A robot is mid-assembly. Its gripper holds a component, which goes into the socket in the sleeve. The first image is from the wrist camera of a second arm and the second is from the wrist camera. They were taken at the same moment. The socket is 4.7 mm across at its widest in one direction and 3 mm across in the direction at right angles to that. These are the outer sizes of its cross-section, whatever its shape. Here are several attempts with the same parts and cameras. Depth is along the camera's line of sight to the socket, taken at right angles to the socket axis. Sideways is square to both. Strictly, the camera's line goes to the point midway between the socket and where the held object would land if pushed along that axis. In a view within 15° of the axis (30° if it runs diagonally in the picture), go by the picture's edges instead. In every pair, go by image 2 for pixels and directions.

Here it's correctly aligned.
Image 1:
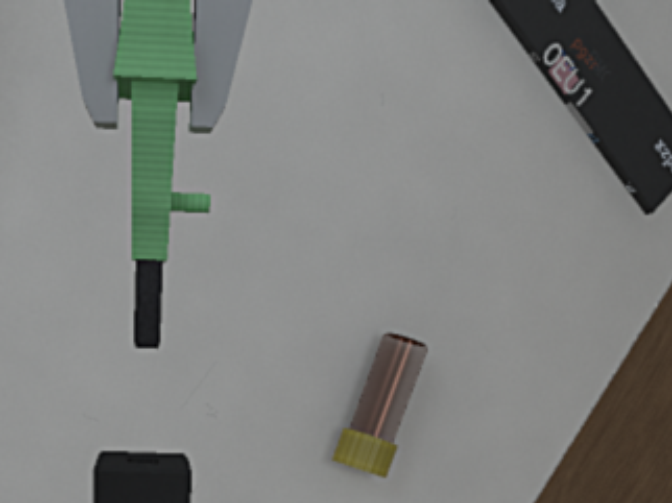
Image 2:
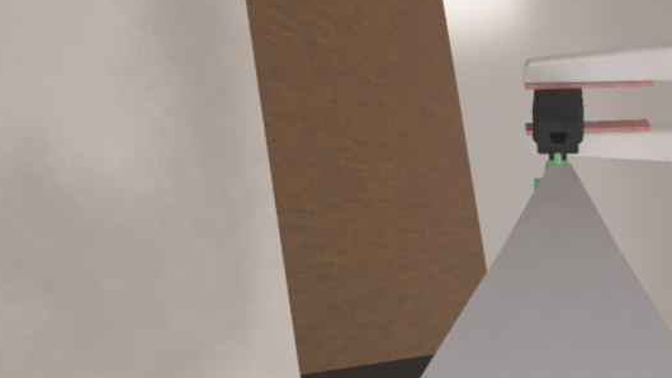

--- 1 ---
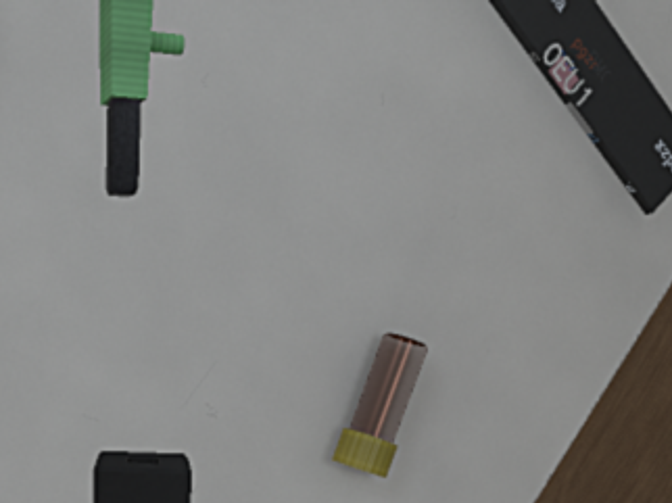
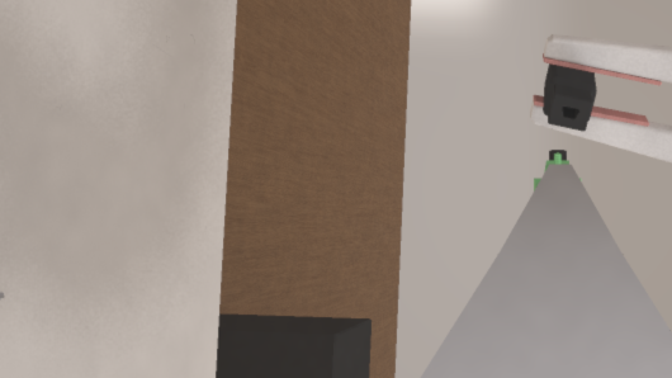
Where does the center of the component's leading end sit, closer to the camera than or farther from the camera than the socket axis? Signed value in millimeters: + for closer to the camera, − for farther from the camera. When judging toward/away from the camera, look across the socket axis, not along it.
-2.0

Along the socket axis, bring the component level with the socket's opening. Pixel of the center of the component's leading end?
(558, 120)

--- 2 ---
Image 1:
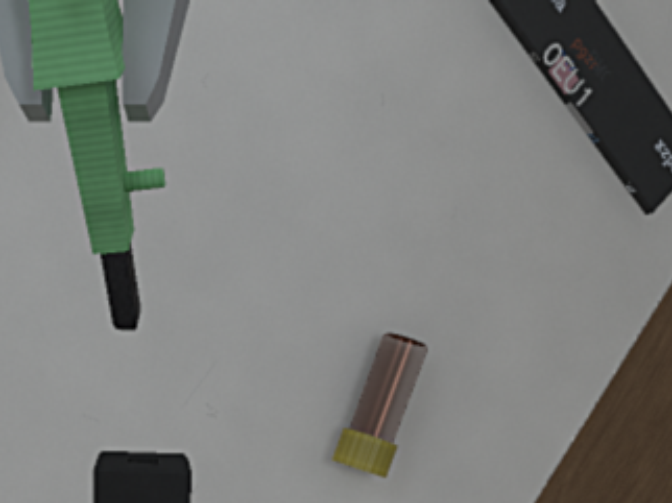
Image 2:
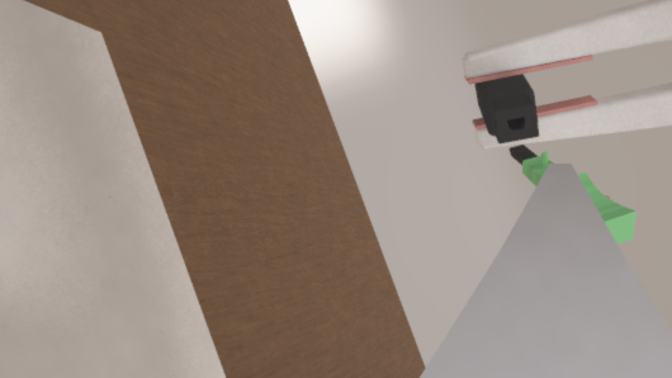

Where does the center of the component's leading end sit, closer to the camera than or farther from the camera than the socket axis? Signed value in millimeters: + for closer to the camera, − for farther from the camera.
-1.2

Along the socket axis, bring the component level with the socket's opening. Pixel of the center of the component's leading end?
(508, 132)
